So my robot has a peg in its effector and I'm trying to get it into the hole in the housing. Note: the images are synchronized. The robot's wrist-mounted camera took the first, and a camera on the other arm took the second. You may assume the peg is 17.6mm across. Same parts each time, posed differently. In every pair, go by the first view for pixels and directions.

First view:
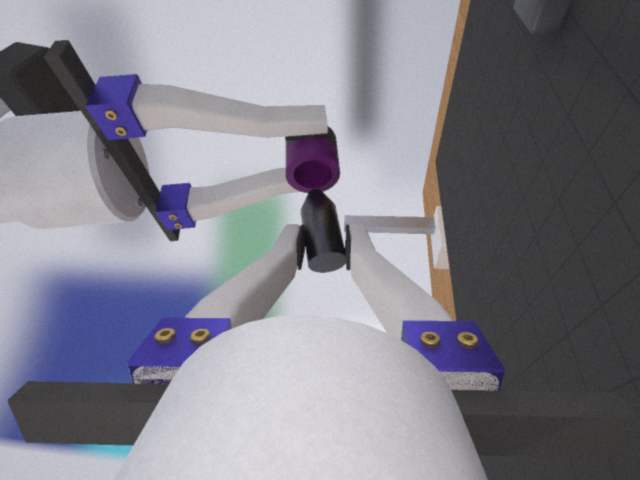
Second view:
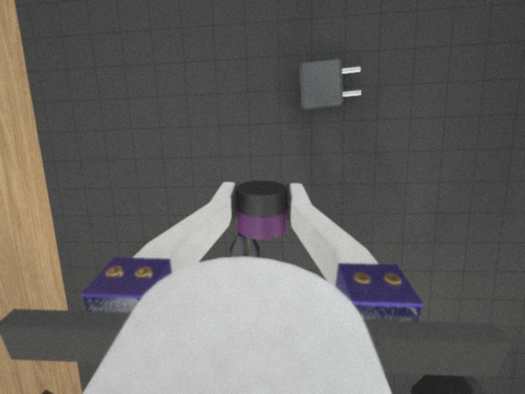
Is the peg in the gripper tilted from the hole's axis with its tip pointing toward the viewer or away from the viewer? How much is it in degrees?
1° toward
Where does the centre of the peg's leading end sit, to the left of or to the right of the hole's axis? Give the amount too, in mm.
0.7 mm right
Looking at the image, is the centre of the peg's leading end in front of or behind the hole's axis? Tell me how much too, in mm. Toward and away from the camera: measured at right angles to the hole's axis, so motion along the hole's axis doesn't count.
9.5 mm behind
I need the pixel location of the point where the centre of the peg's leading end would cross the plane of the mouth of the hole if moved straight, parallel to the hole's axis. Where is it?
(314, 188)
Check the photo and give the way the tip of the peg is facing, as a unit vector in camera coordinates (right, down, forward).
[-0.14, -0.83, 0.55]
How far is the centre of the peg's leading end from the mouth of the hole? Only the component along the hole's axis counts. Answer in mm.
3.8 mm

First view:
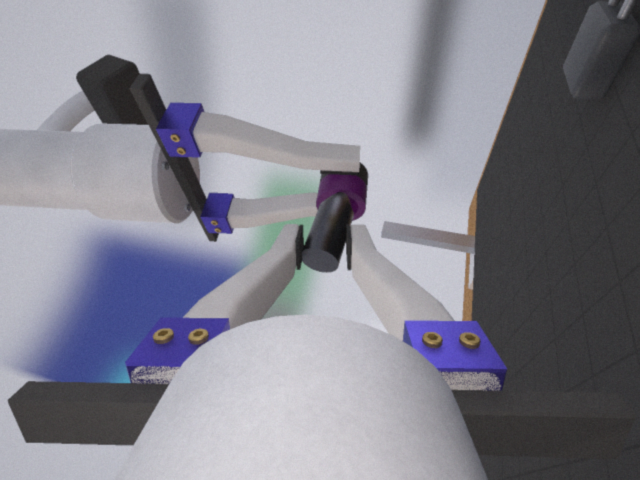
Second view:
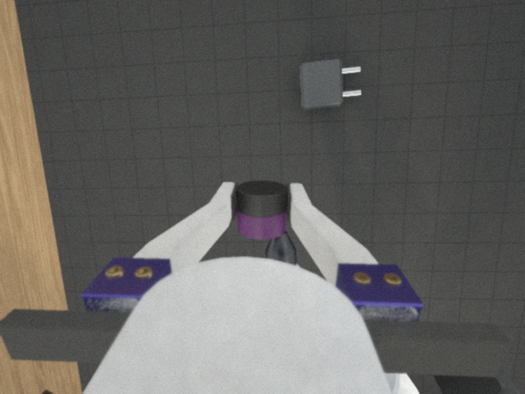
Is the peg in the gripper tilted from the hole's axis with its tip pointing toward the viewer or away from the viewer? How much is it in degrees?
3° away
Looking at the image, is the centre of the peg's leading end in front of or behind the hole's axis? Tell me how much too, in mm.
10.5 mm in front
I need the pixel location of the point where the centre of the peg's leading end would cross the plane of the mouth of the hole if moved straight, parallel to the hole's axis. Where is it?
(341, 193)
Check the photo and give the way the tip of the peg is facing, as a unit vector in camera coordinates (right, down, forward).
[0.27, -0.76, 0.59]
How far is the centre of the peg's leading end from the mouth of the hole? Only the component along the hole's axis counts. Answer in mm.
2.5 mm
